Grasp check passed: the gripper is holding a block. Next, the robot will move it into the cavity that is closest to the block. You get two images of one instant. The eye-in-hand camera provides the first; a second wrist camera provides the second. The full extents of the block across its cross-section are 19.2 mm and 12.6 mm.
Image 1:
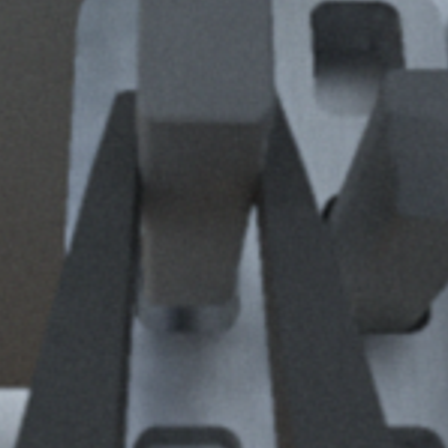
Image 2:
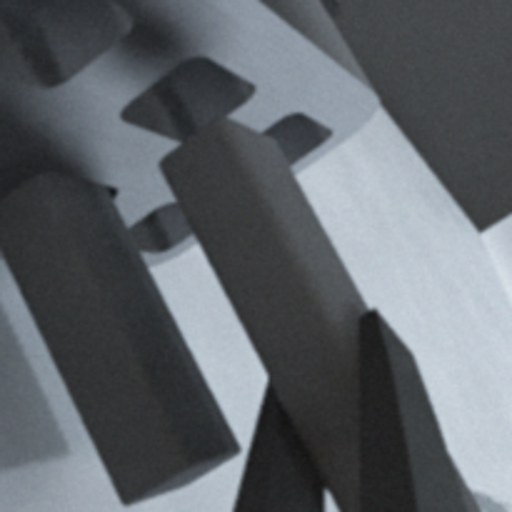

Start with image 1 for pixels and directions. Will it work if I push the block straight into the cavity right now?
Yes. It's lined up and straight, so guide it straight in.
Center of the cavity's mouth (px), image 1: (187, 260)
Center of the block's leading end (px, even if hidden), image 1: (188, 242)
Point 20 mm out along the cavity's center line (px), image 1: (189, 217)
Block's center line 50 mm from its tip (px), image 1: (200, 99)
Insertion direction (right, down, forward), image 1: [-0.01, 0.47, 0.88]
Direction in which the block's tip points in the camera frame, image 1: [-0.02, 0.47, 0.88]
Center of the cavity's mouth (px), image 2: (191, 102)
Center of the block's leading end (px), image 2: (218, 150)
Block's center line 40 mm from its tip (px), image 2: (347, 389)
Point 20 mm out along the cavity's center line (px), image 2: (253, 215)
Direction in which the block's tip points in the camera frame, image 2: [-0.47, -0.86, 0.20]
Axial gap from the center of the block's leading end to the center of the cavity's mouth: 9 mm
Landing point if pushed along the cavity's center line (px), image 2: (191, 103)
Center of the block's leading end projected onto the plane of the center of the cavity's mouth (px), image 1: (187, 259)
